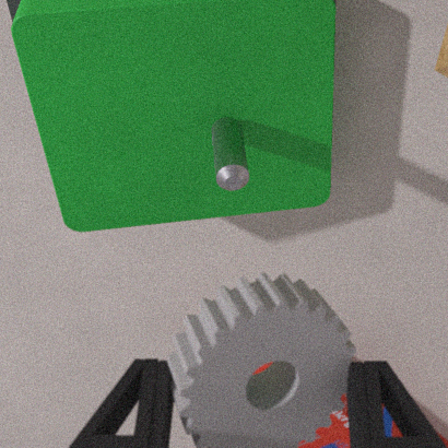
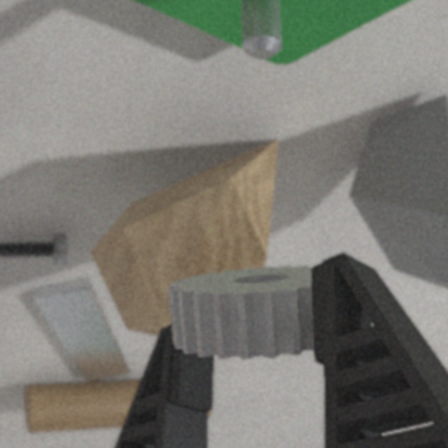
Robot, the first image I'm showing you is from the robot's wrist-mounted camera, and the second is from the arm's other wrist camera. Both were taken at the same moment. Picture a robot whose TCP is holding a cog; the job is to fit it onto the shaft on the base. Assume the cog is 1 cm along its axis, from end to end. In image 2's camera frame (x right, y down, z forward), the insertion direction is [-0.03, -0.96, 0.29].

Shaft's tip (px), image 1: (233, 182)
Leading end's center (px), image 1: (253, 352)
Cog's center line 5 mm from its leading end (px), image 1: (263, 368)
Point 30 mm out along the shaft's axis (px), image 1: (246, 282)
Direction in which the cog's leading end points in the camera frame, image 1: [-0.36, -0.29, 0.89]
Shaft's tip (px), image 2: (262, 54)
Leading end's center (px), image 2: (261, 278)
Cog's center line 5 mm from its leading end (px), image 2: (263, 308)
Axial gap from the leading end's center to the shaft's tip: 44.3 mm
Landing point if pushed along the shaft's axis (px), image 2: (254, 50)
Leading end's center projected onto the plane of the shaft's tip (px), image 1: (233, 190)

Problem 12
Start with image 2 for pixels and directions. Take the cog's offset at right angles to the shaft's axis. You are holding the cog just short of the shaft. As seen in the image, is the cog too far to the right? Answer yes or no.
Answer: No

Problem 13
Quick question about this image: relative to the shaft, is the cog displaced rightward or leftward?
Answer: It's displaced leftward.

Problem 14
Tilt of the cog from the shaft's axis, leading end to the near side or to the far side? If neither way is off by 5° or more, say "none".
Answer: Near side

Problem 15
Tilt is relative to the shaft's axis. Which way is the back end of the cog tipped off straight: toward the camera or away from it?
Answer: The back end is tipped away from the camera.

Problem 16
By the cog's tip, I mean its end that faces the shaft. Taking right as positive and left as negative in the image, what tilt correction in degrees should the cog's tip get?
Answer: 2°

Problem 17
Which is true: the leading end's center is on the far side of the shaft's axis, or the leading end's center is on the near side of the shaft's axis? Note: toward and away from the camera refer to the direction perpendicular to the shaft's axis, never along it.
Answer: Near side

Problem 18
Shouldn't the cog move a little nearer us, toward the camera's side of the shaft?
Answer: No

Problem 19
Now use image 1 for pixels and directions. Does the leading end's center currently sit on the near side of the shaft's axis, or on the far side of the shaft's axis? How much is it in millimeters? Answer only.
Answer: Far side, 2.1 mm

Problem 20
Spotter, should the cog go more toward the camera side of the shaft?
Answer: Yes
